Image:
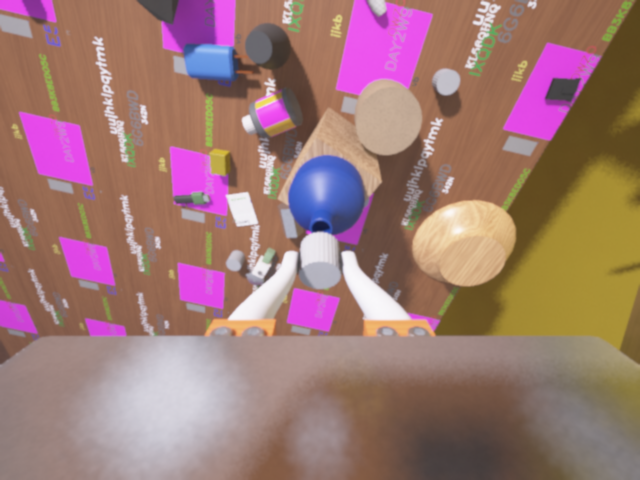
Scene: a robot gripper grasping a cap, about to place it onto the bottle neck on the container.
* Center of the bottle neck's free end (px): (320, 229)
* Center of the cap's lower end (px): (320, 246)
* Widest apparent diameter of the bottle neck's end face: 23 px
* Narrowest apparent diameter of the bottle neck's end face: 20 px
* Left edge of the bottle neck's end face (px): (309, 227)
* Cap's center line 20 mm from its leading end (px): (320, 275)
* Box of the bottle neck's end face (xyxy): [309, 218, 332, 238]
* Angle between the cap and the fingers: 24°
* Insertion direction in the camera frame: [0.09, -0.54, 0.84]
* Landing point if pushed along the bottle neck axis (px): (324, 222)
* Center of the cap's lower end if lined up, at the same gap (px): (316, 253)
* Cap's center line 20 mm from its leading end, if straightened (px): (315, 270)

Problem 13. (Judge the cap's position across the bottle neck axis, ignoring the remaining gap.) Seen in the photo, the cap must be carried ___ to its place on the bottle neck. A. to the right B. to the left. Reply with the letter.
B

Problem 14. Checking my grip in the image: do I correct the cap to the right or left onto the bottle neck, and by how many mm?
Left, 1.2 mm

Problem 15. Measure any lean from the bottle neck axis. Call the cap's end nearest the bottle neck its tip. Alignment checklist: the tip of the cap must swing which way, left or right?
right

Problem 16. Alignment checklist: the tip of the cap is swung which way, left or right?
left

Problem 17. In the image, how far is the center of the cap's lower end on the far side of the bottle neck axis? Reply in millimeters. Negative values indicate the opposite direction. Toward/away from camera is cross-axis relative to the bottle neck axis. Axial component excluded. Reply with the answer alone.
-4.6

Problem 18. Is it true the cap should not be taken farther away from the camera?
No

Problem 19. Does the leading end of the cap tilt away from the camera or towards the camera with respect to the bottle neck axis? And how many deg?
Towards, 9°

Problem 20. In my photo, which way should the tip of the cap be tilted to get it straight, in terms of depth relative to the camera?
Away from the camera
